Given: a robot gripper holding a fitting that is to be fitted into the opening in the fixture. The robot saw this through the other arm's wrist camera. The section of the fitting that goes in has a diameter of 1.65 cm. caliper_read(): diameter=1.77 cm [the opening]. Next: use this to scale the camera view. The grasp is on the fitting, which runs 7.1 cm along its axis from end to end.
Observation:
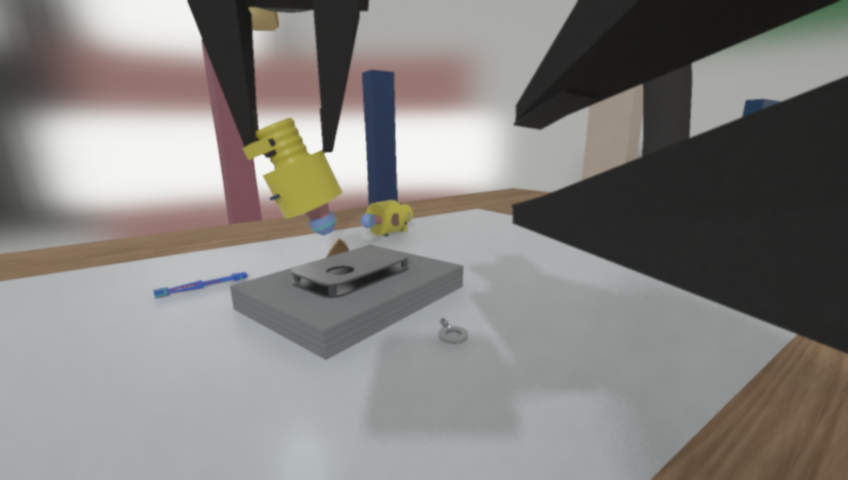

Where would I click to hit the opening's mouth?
[340, 270]
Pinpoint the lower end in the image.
[328, 232]
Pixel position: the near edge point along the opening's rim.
[341, 274]
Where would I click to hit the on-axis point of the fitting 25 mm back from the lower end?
[310, 196]
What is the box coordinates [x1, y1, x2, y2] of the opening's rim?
[327, 266, 353, 274]
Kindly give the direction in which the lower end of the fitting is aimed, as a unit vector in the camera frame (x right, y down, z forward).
[0.37, 0.87, 0.32]
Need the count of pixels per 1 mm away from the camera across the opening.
0.5
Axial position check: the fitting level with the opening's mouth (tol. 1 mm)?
No
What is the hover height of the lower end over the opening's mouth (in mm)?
29.3
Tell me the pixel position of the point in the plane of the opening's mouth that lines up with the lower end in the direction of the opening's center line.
[331, 275]
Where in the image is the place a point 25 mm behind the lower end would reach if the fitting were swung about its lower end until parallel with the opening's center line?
[325, 193]
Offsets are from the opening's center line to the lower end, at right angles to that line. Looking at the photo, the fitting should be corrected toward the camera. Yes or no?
No
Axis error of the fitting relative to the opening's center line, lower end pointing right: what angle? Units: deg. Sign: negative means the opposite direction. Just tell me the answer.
21.3
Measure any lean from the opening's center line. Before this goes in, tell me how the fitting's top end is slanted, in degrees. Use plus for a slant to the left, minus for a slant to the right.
+21.3°
